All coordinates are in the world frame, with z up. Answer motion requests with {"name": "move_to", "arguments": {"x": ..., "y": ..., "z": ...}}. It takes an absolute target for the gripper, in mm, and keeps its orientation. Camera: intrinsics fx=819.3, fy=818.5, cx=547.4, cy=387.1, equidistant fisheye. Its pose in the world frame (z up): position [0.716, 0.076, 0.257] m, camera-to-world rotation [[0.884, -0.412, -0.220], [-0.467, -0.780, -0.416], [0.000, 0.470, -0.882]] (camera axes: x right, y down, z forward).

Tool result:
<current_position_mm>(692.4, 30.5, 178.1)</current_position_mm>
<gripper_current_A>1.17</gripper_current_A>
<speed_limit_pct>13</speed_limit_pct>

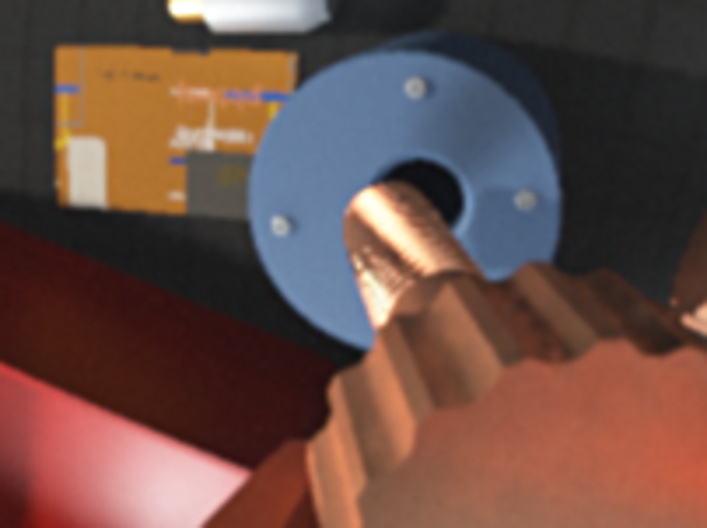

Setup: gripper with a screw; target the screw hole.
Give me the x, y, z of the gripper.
(692.4, 30.5, 178.1)
